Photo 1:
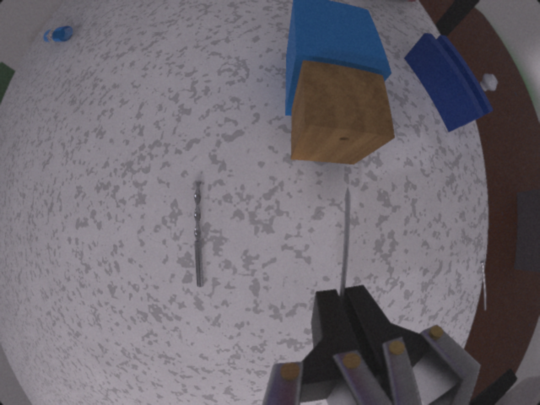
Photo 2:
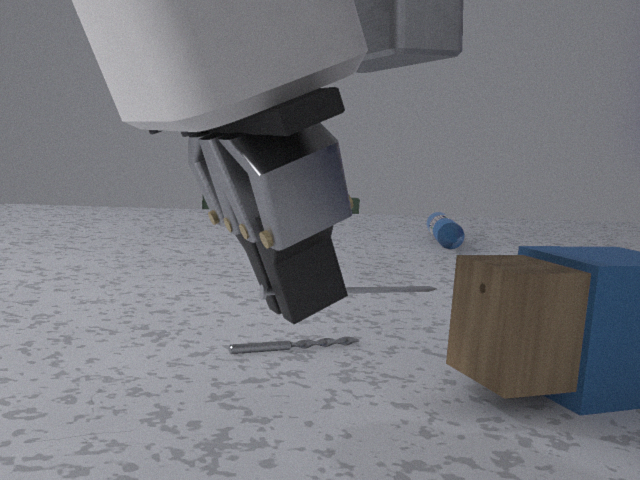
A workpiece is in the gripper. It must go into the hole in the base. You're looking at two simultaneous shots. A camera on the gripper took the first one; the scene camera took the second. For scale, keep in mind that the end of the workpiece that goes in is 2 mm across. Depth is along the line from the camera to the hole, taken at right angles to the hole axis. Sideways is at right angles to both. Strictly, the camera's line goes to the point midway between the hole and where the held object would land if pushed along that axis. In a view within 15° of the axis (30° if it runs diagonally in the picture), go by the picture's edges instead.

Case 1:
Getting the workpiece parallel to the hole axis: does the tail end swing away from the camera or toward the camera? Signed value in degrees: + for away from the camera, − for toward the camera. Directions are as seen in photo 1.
0.0
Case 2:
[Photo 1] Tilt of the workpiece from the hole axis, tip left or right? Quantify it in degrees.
0.0 degrees
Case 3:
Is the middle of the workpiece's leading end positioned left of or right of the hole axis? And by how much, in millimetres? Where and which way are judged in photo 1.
right, 0.7 mm
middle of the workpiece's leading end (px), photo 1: x=347, y=186
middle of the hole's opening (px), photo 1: x=344, y=139
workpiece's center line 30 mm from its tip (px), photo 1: x=344, y=271
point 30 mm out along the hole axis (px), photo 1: x=345, y=220
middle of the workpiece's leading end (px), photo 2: x=436, y=288
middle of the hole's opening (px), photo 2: x=481, y=288
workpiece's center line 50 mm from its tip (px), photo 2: x=292, y=291
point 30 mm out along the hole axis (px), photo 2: x=403, y=289
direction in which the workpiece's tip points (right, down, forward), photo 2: [0.93, 0.01, 0.38]
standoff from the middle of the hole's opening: 18.2 mm
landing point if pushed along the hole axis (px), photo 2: x=483, y=287
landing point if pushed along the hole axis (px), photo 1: x=346, y=139
